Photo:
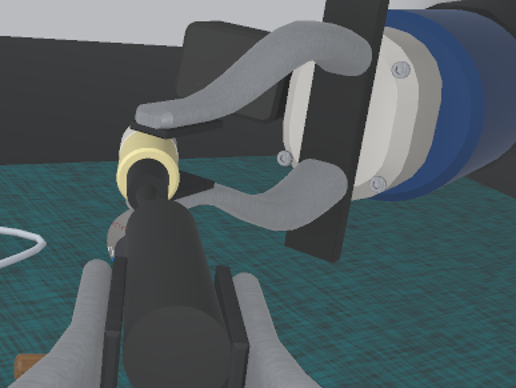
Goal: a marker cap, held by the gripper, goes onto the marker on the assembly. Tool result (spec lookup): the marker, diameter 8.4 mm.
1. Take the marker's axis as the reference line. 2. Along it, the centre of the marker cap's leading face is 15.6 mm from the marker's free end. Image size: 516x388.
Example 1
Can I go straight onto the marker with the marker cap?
Not yet. Tilt the marker cap's tail end 4° further from the camera, pivoting on its leading end. Move the marker cap 2.3 mm to the left and 1.1 mm further from the camera. Then guide it straight on.
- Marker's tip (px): (147, 206)
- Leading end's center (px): (161, 232)
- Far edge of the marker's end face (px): (147, 213)
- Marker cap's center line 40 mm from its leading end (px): (176, 347)
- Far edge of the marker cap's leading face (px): (161, 266)
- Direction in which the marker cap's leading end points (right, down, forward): [0.04, -0.19, 0.98]
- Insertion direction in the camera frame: [0.07, -0.25, 0.96]
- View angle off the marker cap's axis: 17°
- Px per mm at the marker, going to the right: 5.7
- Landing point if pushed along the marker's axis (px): (160, 200)
